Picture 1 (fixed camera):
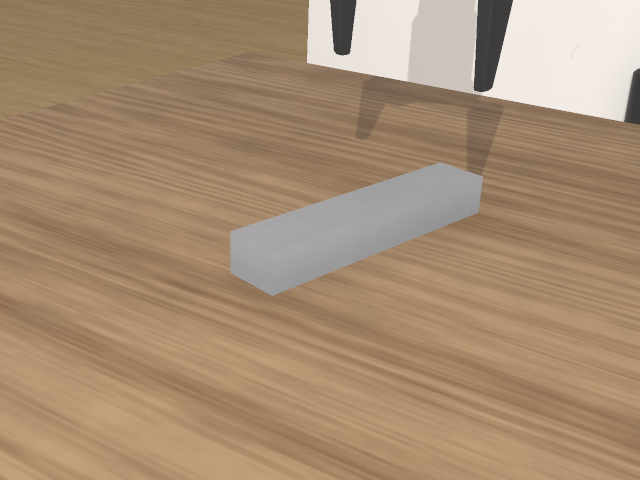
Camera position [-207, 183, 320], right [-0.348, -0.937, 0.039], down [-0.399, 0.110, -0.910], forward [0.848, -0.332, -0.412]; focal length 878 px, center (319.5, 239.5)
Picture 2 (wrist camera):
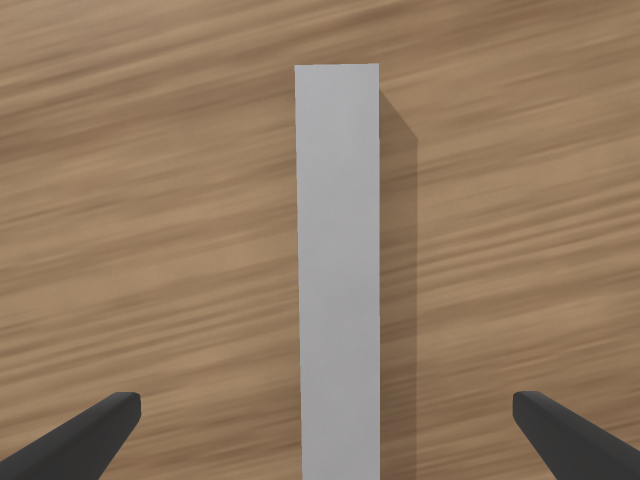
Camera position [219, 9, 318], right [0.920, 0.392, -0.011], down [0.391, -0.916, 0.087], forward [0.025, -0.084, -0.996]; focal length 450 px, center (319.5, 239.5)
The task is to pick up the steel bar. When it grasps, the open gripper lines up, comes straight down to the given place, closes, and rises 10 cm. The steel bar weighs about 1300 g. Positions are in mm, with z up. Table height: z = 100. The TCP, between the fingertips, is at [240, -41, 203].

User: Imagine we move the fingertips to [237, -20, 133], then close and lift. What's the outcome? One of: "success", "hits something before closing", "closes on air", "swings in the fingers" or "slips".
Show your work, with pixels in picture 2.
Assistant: Open fingertips: [220, 282] and [458, 281]
Their height above the table: 33 mm
Way in: clear.
Between the pads: nothing. They close 8 mm short of it.
Answer: closes on air
